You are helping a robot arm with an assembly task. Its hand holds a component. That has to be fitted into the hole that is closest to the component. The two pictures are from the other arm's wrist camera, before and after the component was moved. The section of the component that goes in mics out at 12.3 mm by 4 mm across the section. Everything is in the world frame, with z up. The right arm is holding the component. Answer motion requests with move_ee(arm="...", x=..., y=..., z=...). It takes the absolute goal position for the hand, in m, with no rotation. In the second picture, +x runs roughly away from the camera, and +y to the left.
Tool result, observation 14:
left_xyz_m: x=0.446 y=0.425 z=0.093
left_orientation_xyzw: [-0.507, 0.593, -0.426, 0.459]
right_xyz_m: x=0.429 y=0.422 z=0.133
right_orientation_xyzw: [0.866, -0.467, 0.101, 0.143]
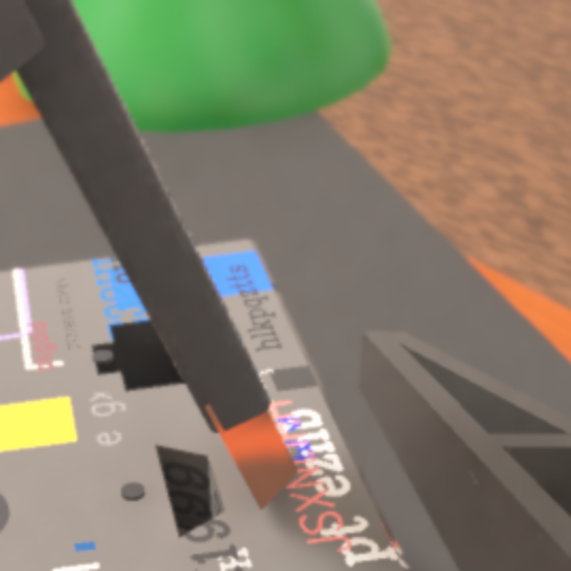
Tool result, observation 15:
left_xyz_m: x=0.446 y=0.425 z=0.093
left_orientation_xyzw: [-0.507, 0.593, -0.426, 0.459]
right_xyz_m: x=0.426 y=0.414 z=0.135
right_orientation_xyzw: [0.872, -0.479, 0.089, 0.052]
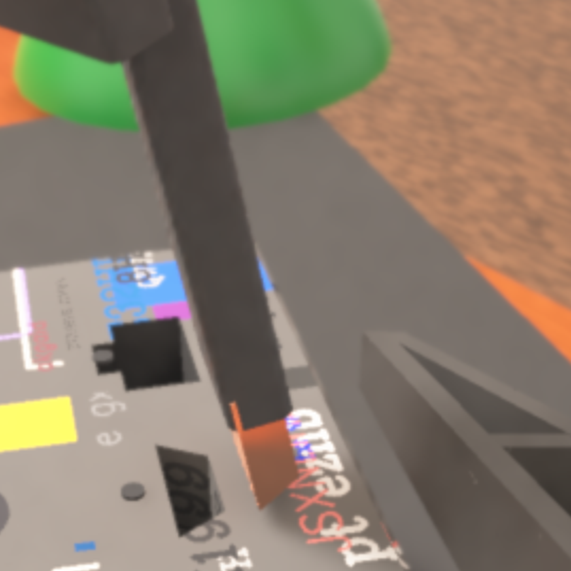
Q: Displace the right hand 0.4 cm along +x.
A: move_ee(arm="right", x=0.430, y=0.414, z=0.135)
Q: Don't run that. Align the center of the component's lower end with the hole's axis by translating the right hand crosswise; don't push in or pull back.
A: move_ee(arm="right", x=0.426, y=0.420, z=0.135)
